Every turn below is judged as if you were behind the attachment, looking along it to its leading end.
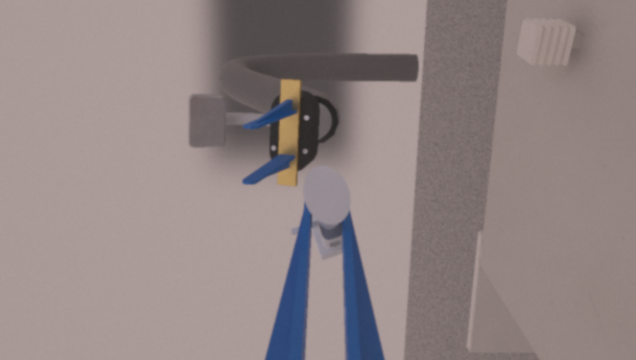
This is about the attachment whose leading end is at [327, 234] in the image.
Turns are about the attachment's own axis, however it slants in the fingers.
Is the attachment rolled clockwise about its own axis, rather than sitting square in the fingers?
no
